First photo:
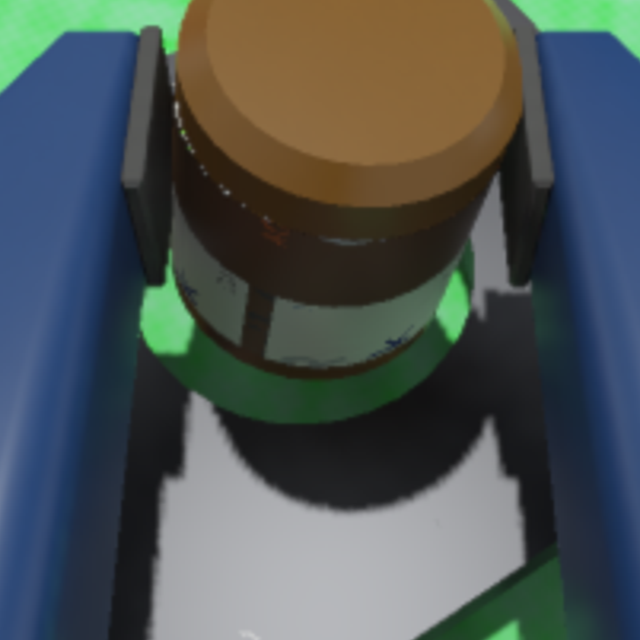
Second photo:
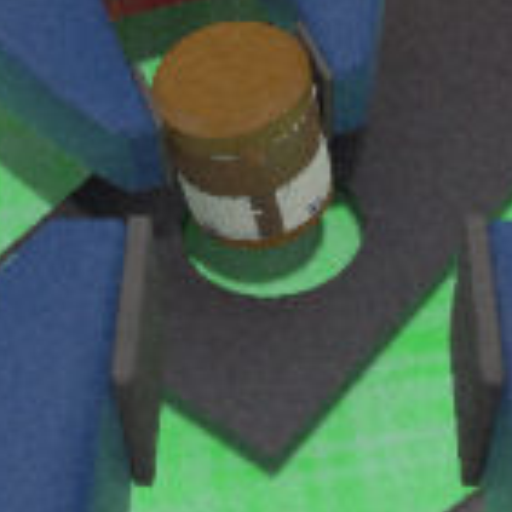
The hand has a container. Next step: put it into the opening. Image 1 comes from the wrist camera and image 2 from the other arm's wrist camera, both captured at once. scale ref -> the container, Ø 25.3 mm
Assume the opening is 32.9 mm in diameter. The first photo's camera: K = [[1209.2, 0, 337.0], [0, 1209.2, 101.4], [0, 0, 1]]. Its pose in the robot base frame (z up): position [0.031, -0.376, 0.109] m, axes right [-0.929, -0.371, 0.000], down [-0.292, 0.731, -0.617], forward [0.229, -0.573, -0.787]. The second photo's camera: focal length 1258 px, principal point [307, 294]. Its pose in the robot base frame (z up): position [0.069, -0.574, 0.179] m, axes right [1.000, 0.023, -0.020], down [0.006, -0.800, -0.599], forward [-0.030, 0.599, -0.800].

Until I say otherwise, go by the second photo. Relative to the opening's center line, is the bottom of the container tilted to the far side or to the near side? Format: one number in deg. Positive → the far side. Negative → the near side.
1

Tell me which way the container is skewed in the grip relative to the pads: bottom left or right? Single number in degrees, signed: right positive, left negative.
7

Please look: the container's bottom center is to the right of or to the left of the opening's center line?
Left

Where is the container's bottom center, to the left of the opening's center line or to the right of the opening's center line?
Left

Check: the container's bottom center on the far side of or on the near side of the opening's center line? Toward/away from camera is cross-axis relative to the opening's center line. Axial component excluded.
Far side

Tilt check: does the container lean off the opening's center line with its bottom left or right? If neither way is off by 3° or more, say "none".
Right
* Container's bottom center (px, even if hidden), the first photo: [307, 259]
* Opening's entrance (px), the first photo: [302, 260]
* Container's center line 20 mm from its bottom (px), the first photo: [335, 136]
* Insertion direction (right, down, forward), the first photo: [0.00, 0.62, 0.79]
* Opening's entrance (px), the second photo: [271, 221]
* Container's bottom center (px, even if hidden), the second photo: [263, 199]
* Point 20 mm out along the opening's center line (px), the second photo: [266, 143]
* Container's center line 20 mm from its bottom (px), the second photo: [241, 121]
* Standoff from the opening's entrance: 3.8 mm
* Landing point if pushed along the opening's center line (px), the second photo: [264, 213]
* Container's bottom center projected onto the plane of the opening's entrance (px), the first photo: [308, 280]

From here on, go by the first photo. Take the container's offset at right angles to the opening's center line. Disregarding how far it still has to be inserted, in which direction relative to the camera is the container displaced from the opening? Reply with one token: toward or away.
toward
